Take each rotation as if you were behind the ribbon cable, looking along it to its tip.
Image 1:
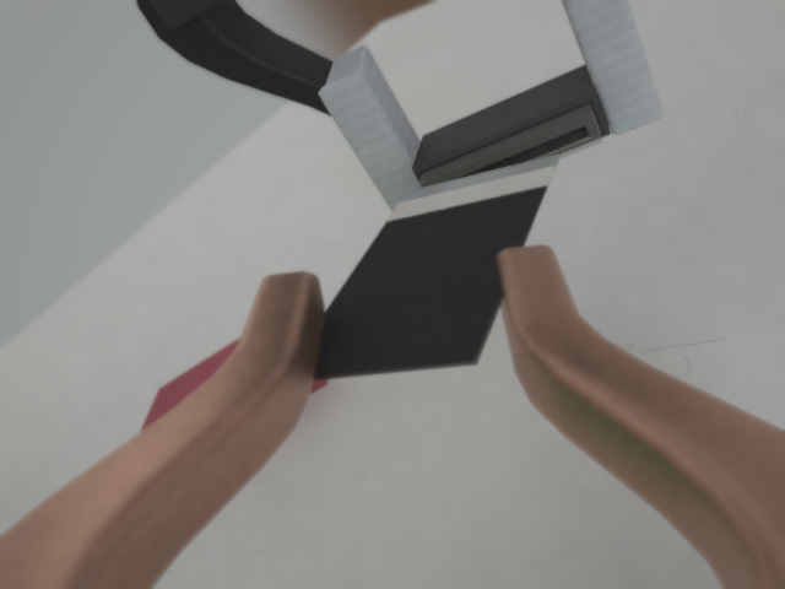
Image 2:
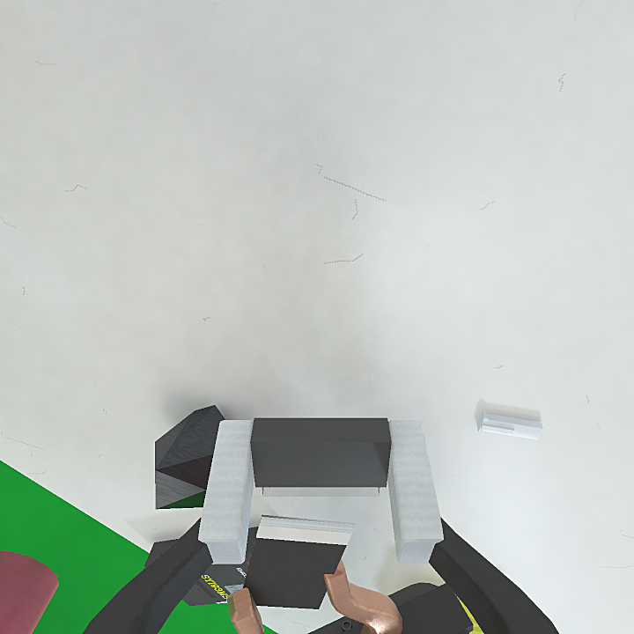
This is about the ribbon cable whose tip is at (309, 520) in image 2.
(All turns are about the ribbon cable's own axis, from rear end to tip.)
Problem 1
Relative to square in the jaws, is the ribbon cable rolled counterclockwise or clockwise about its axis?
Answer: counterclockwise
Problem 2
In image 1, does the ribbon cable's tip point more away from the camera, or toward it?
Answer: away
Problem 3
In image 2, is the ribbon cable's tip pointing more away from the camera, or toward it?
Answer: toward
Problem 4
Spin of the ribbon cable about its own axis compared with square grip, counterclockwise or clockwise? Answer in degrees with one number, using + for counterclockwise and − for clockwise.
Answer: 18
